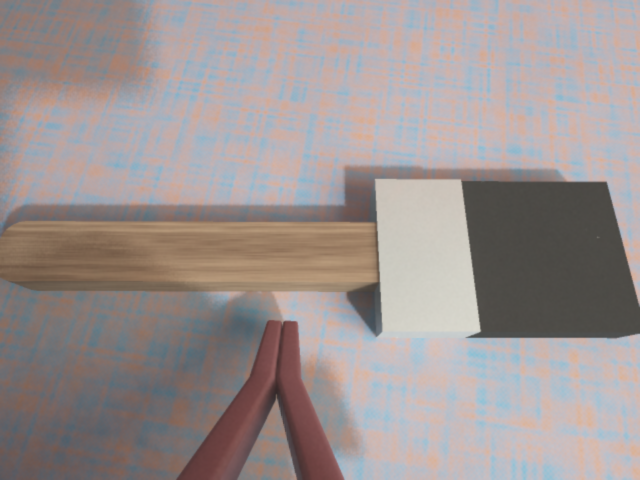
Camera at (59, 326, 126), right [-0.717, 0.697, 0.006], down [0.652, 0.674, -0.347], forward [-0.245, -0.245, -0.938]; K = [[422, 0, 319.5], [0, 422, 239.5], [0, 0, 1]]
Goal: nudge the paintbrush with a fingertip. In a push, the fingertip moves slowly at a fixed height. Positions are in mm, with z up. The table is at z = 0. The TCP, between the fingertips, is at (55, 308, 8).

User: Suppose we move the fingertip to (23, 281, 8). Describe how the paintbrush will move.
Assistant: It slides, and turns clockwise by about 20° (seen from above).

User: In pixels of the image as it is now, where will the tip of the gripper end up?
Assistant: (300, 196)

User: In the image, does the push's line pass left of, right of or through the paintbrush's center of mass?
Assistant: Left of it
